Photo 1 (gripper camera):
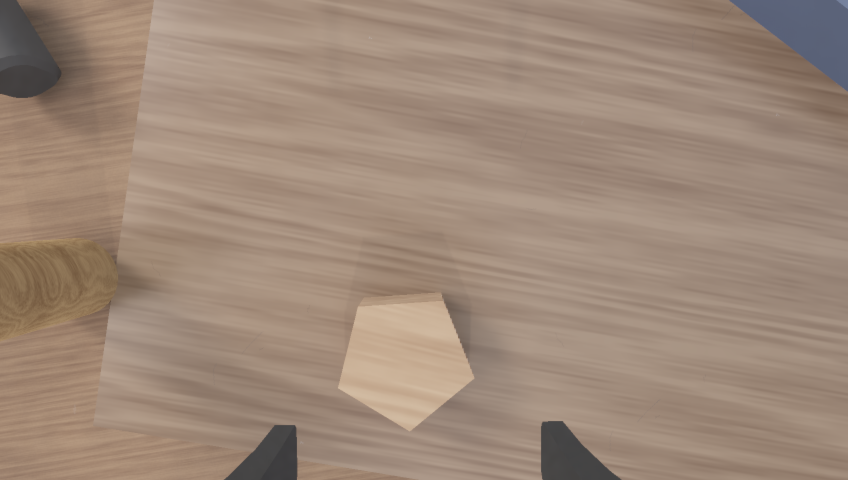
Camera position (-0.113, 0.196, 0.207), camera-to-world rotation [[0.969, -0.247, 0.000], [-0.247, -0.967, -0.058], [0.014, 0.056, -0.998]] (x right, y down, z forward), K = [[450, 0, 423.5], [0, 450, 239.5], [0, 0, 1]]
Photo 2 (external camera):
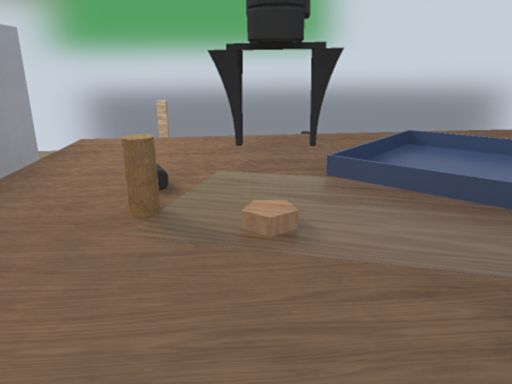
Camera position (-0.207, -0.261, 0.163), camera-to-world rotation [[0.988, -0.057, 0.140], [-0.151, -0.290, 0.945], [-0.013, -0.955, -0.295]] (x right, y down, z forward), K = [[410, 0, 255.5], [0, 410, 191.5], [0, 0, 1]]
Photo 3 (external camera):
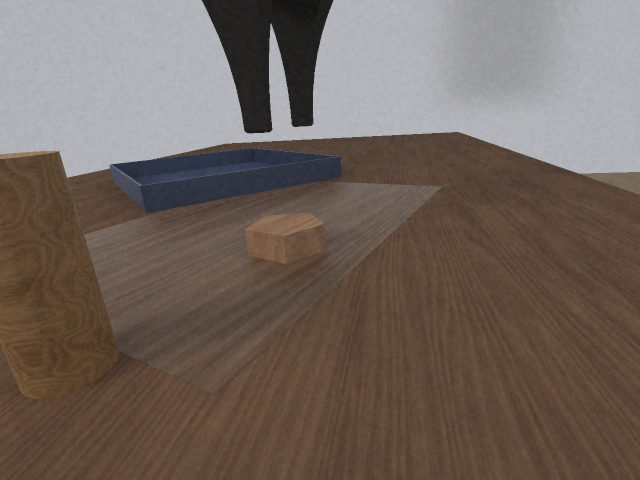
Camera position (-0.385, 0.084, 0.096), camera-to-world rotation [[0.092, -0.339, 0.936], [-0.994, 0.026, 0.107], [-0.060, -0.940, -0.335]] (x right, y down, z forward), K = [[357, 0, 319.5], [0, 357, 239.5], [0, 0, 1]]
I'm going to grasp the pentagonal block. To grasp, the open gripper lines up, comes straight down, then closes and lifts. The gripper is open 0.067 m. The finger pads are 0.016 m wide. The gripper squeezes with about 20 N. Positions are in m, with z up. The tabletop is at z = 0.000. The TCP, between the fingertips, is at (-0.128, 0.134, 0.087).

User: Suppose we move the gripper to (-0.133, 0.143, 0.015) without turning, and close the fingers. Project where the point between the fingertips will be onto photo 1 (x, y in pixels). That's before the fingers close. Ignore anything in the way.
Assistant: (402, 345)

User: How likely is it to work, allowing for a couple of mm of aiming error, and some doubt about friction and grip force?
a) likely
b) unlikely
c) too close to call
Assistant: a

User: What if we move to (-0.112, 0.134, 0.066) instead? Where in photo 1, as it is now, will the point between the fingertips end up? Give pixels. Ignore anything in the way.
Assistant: (467, 403)

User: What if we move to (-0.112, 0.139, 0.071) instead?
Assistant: (465, 395)
